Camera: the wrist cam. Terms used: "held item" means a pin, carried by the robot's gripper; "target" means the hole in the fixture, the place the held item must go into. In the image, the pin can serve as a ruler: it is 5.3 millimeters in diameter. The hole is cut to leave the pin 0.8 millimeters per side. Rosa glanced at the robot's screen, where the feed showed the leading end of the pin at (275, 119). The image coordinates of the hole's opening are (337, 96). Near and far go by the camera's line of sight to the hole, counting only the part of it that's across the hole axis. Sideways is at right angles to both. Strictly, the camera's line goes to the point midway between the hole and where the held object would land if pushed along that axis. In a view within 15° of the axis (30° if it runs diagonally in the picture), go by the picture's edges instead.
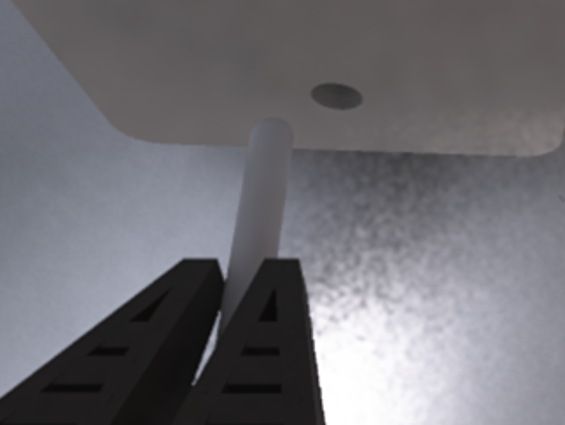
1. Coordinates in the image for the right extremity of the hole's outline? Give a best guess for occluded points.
(362, 101)
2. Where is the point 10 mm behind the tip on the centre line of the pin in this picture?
(263, 192)
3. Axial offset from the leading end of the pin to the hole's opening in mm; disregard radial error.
3.2 mm
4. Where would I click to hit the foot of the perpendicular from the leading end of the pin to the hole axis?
(332, 118)
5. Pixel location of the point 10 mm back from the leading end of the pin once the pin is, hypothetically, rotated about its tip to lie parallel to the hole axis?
(256, 190)
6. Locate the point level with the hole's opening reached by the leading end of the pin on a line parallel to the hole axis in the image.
(280, 98)
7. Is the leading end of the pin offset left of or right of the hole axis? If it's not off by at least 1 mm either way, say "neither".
left
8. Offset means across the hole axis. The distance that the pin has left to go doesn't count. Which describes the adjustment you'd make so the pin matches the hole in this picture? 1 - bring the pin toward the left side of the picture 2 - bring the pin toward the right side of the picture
2
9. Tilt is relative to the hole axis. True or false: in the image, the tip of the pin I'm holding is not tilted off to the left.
False
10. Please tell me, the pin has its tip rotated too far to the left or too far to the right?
Too far to the left.
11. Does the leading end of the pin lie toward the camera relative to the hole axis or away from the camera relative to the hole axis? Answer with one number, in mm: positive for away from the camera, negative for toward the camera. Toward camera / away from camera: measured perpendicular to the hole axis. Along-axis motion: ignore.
3.2
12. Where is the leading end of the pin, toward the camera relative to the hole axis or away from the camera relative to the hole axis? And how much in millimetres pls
3.2 mm away
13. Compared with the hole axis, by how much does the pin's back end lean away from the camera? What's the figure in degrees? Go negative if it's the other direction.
3
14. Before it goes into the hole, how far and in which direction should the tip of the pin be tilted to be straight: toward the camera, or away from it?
3° away from the camera
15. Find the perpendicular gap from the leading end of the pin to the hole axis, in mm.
7.7
